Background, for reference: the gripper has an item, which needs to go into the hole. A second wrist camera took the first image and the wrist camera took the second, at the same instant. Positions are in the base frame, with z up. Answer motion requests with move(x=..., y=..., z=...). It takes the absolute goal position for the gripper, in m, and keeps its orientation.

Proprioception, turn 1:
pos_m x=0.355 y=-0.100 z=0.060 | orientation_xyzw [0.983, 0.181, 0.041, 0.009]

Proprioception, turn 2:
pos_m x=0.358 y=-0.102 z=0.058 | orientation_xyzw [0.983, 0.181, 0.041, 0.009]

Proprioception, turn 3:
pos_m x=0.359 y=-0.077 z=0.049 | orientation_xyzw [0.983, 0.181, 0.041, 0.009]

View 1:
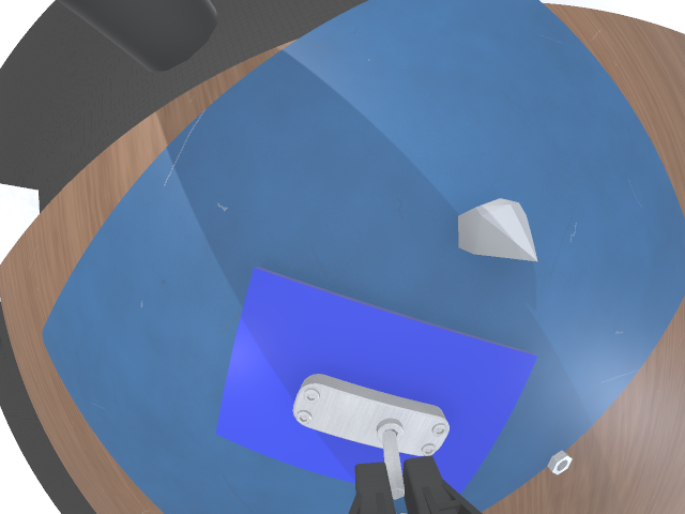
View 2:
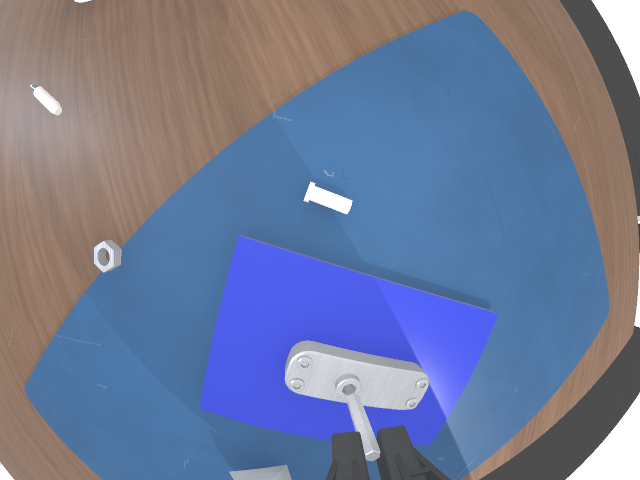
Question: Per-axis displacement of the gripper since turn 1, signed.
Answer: x=0.004 y=0.023 z=-0.011
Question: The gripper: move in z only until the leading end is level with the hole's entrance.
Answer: move(x=0.359, y=-0.077, z=0.046)
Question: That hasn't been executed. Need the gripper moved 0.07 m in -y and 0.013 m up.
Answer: move(x=0.359, y=-0.147, z=0.062)
